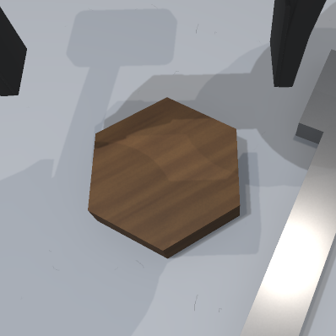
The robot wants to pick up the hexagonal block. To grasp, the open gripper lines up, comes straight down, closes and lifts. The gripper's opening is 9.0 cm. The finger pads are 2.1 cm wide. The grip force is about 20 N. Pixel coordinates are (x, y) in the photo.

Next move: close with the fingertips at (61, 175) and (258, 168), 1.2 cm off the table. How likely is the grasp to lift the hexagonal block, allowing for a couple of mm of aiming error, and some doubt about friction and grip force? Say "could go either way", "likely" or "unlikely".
could go either way
